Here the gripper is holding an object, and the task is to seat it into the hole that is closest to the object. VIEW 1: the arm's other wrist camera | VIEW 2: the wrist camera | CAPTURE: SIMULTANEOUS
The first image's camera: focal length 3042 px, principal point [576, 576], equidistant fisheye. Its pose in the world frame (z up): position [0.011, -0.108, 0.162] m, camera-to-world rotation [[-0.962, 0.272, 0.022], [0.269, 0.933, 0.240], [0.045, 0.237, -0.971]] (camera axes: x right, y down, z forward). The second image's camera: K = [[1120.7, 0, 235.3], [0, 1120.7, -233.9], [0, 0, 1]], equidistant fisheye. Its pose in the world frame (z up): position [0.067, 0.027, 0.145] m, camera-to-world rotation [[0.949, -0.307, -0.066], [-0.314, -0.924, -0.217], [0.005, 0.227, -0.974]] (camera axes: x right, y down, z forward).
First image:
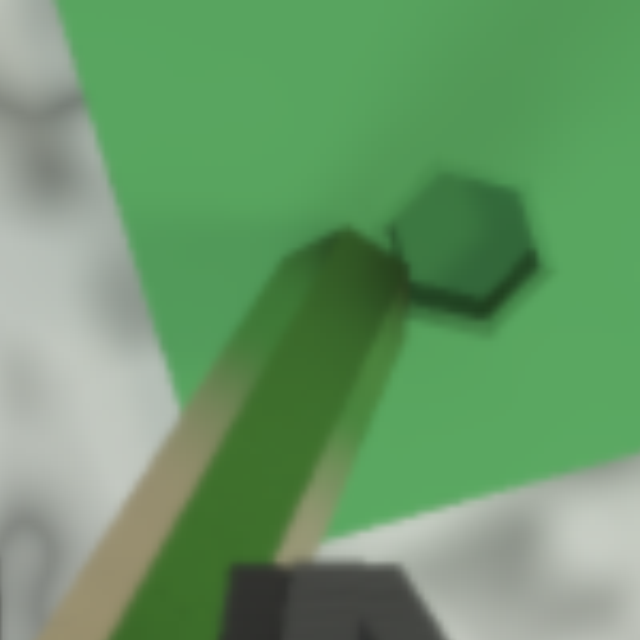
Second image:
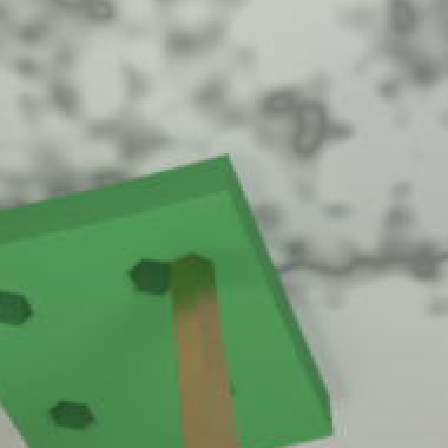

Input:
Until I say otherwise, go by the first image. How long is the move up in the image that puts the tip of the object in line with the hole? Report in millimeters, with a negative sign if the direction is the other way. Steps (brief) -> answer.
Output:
Tip at [345, 295], hole at [463, 248]
Gap along the axis ≈ 0.6 mm
Pushed straight in, it lands at [346, 293]
Its miss has a component of 44.0 px down in the image
Scale that way ≈ 17.83 px/mm
Offset = 44.0 / 17.83 = 2.5 mm
So: 2.5

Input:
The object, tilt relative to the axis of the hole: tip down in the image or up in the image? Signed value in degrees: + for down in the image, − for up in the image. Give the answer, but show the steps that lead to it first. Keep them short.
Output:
Tip at [345, 295]
50 mm back along its center line: [197, 577]
If it were straight, that would be at [308, 481]
The difference has a component of 97.0 px down in the image
At about 24.72 px/mm, that's 97.0 / 24.72 = 3.9 mm
Its tail end leans asin(3.9 / 50) = 4° that way, so its tip points up in the image
So: -4

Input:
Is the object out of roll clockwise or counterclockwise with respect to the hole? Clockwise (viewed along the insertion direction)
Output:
clockwise

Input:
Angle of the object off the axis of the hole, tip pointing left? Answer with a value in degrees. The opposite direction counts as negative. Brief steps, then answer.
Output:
Tip at [345, 295]
50 mm back along its center line: [197, 577]
If it were straight, that would be at [308, 481]
The difference has a component of 113.4 px left
At about 25.25 px/mm, that's 113.4 / 25.25 = 4.5 mm
Its tail end leans asin(4.5 / 50) = 5° that way, so its tip points right
So: -5
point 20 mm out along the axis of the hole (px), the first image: [467, 301]
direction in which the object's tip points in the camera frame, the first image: [0.05, -0.31, 0.95]
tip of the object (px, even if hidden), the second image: [191, 270]
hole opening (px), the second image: [153, 280]
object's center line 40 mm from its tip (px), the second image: [208, 426]
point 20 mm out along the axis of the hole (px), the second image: [146, 359]
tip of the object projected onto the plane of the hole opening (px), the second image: [191, 268]
